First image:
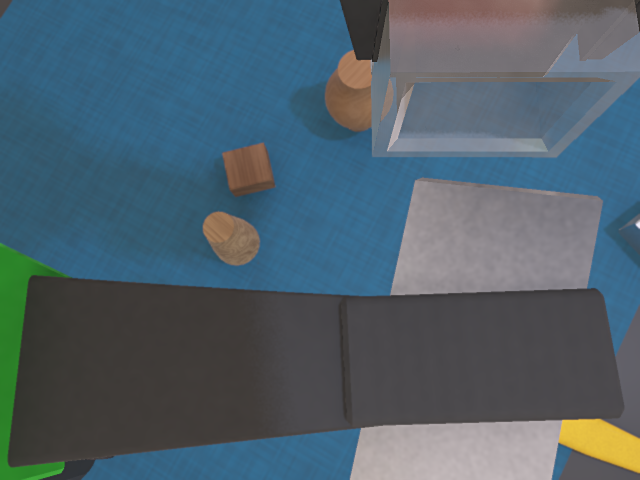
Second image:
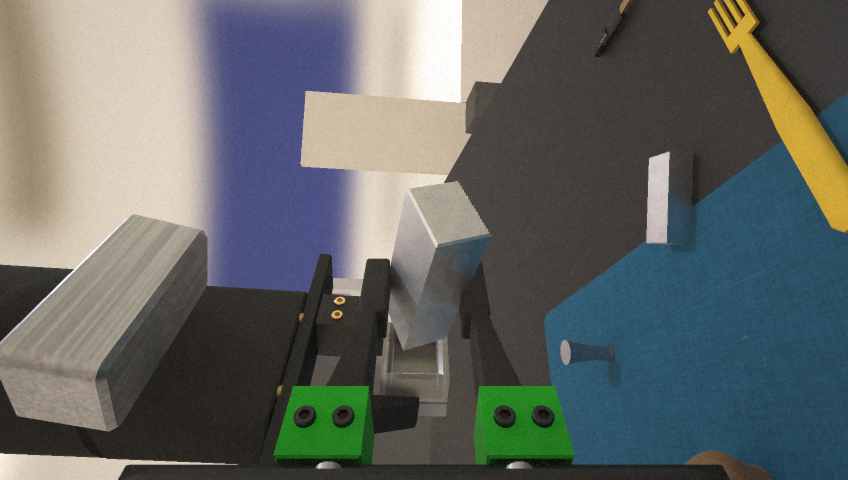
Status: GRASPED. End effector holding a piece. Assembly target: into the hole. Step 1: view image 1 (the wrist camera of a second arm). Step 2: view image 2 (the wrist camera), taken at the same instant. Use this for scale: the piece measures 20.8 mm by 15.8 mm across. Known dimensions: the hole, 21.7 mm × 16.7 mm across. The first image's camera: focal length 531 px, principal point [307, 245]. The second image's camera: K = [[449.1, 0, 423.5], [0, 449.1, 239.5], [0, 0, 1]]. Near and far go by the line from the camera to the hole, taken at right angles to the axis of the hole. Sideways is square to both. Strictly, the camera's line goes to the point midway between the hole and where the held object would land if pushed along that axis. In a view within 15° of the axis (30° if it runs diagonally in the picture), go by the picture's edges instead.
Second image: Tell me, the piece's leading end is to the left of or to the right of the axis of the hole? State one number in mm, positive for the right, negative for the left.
-1.0
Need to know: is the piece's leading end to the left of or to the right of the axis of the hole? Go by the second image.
Left
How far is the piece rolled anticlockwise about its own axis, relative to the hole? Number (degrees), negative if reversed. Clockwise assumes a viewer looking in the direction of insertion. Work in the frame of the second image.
24
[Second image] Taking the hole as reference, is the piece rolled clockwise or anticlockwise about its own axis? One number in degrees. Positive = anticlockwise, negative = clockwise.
24
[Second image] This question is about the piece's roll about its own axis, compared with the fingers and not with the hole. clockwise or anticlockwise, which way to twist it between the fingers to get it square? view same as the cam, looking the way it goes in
clockwise
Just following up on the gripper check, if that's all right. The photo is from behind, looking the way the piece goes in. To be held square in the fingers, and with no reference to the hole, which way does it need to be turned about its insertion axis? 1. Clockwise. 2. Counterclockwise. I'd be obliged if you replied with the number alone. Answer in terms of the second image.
1
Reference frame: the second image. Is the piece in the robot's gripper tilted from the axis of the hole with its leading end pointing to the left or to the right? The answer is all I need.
Left
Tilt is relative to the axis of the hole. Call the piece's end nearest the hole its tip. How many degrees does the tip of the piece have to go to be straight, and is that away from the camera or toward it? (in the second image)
13°, toward the camera
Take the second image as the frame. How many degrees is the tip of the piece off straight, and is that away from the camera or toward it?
13°, away from the camera
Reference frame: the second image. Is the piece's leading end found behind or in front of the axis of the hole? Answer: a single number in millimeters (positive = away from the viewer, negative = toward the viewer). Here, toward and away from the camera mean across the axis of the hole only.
1.9
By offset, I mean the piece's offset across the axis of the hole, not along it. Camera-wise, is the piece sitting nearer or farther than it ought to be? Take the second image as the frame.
farther
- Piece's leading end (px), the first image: [509, 202]
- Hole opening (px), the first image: [486, 121]
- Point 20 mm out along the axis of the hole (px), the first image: [496, 264]
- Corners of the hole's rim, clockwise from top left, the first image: [416, 88], [597, 88], [542, 147], [398, 147]
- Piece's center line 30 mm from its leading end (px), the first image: [462, 434]
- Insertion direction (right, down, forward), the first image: [0.01, -0.97, 0.25]
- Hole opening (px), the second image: [415, 345]
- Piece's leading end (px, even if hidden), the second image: [413, 319]
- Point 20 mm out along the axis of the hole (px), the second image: [416, 307]
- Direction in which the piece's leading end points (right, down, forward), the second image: [-0.18, 0.63, 0.75]
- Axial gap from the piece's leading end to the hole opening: 11.9 mm
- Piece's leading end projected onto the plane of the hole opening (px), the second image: [413, 341]
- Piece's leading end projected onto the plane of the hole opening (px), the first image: [502, 118]
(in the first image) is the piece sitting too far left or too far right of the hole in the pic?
too far right
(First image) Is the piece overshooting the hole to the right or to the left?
right
